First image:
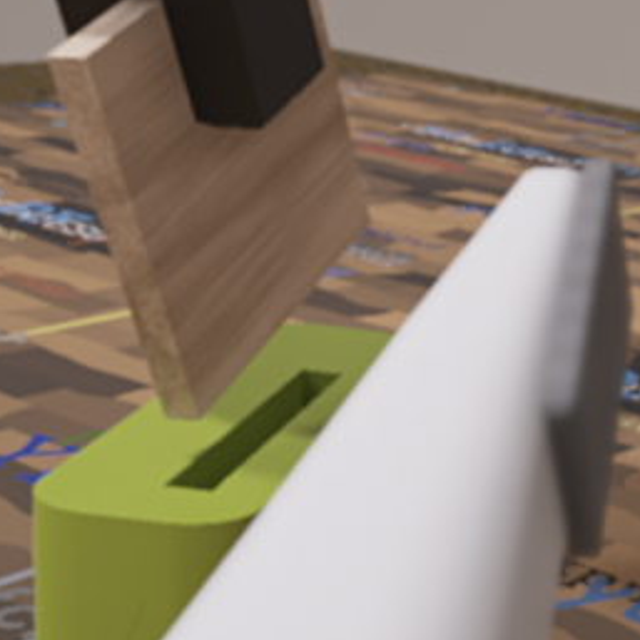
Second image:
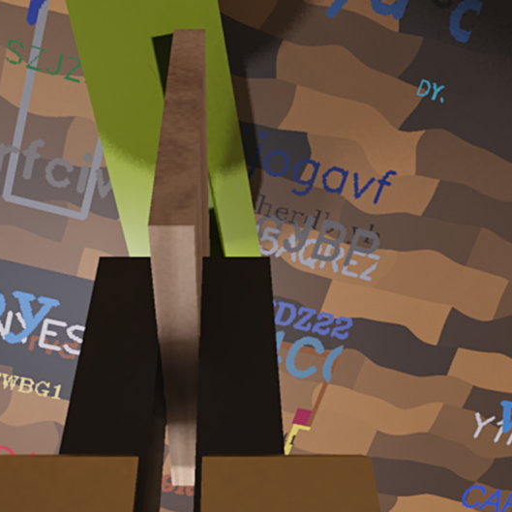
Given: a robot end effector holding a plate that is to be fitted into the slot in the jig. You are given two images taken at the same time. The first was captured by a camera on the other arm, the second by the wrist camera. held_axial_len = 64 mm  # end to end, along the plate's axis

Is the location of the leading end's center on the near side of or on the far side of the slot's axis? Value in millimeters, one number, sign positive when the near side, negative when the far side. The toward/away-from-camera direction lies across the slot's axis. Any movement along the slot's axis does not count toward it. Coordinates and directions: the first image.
-4.8
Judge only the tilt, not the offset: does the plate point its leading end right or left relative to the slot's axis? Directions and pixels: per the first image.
right
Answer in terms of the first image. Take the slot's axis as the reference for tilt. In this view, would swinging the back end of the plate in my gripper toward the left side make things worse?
Yes
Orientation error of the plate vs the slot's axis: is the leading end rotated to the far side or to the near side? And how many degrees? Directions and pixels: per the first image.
15 deg to the far side
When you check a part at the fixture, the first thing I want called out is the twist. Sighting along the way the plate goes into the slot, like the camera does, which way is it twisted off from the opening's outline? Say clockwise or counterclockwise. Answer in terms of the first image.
clockwise
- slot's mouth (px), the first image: (262, 423)
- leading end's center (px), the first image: (276, 312)
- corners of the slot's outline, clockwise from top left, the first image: (163, 485), (303, 368), (342, 373), (211, 491)
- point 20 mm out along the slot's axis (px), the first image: (265, 314)
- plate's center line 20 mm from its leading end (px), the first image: (249, 214)
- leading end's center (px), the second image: (194, 163)
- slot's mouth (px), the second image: (193, 164)
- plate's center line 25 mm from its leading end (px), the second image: (190, 230)
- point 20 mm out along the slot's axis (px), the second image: (198, 185)
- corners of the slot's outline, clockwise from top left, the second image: (151, 37), (182, 31), (229, 275), (202, 280)
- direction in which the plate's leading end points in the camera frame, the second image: [0.00, -0.66, 0.75]
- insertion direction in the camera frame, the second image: [-0.10, -0.37, 0.92]
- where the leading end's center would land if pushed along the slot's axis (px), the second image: (190, 145)
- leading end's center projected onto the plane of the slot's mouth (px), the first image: (273, 414)
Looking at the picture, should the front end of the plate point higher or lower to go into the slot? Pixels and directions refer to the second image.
lower
